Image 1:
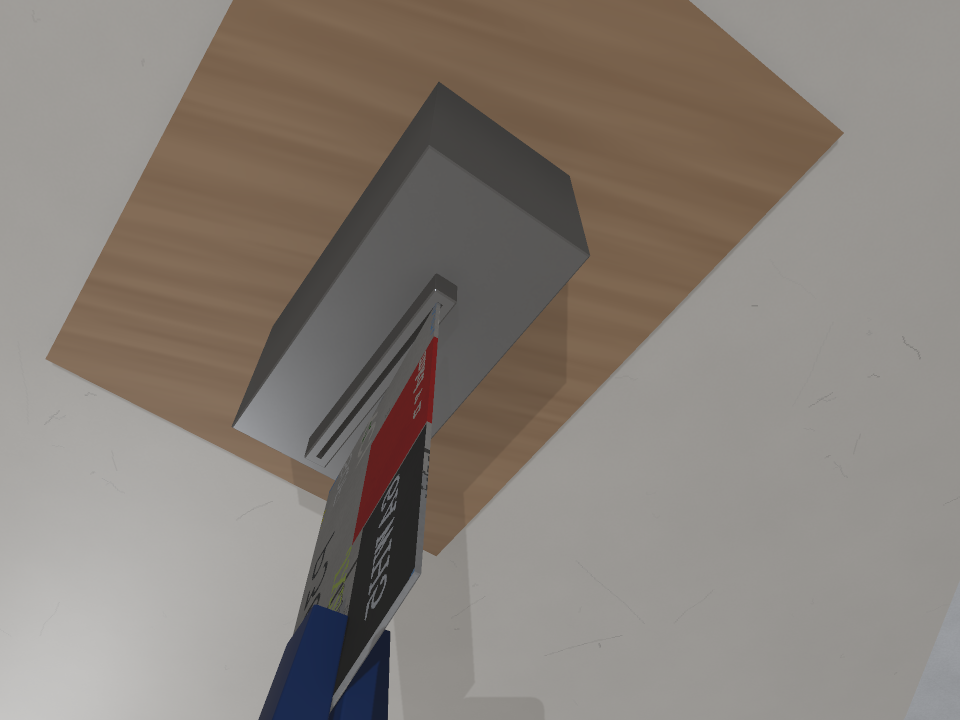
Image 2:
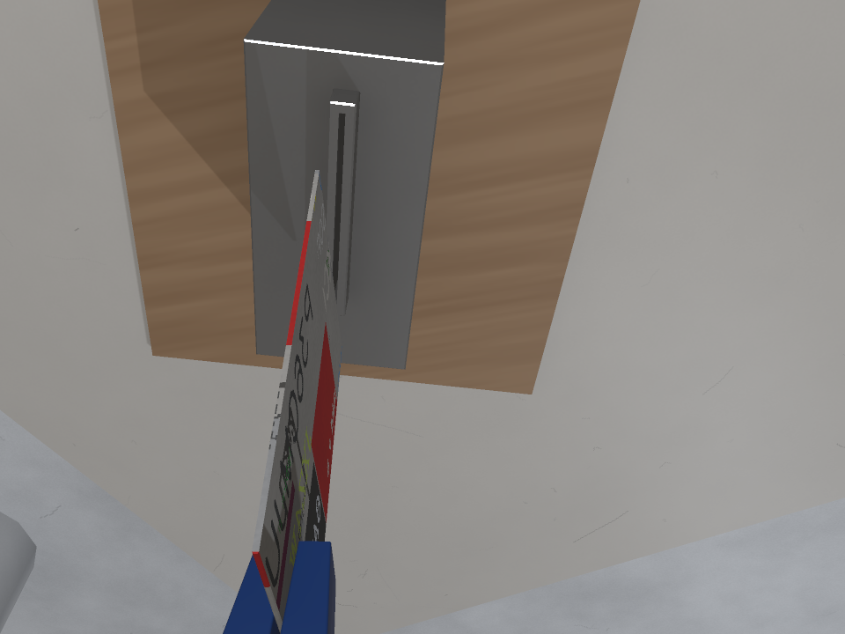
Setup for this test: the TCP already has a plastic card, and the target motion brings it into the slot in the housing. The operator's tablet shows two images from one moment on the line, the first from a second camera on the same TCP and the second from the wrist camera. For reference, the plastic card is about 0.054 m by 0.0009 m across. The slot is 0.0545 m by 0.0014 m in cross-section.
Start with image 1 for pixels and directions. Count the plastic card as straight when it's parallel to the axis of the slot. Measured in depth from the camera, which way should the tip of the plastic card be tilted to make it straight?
Toward the camera
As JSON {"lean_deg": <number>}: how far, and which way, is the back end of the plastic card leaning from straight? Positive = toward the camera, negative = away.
{"lean_deg": 7}
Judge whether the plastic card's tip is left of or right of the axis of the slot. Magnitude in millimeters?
2.1 mm right
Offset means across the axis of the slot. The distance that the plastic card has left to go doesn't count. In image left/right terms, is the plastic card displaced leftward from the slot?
No
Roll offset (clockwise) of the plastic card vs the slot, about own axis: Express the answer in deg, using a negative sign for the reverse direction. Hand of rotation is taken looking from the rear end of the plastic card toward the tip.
-7
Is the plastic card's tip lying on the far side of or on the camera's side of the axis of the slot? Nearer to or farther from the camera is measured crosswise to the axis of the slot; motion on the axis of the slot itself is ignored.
camera's side
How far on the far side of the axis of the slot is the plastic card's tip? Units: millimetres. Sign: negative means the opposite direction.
-4.9
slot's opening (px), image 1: [375, 385]
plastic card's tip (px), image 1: [382, 401]
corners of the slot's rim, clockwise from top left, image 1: [435, 304], [440, 308], [322, 456], [317, 454]
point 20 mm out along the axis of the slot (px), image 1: [366, 436]
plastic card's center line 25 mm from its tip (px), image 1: [370, 463]
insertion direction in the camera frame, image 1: [0.00, -0.54, 0.84]
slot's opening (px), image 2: [337, 220]
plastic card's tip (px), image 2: [330, 268]
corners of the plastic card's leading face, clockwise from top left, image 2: [315, 175], [320, 175], [341, 344], [338, 344]
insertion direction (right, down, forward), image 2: [0.03, -0.61, 0.79]
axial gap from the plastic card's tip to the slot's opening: 13.0 mm
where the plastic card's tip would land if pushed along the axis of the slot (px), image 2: [337, 239]
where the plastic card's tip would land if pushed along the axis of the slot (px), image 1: [387, 369]
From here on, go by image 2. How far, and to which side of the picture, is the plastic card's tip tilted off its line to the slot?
4° to the left
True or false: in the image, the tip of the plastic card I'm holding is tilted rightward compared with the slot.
False
